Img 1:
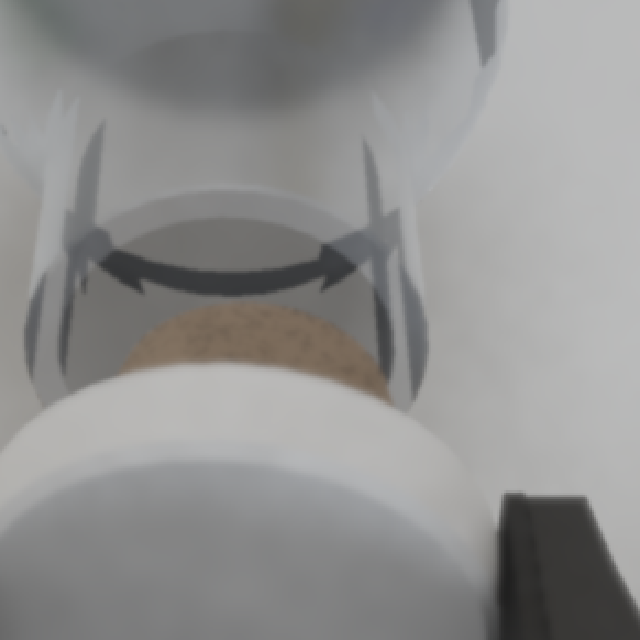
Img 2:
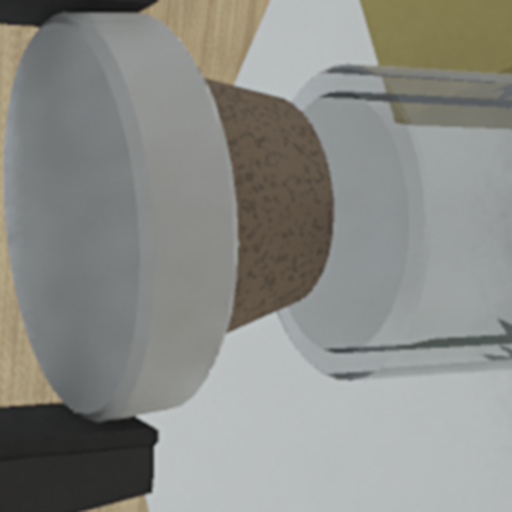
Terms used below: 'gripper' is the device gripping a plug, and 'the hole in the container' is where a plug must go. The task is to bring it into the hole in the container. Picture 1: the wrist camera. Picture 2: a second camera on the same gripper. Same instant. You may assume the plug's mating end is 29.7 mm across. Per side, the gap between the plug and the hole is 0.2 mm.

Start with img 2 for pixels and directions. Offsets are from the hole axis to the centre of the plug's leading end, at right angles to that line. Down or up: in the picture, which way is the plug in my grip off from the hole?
up
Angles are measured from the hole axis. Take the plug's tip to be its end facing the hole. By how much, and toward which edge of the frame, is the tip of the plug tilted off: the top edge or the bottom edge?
5° toward the top edge
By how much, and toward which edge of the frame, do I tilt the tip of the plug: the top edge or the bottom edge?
5° toward the bottom edge
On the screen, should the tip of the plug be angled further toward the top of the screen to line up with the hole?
No
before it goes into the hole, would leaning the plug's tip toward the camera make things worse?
no
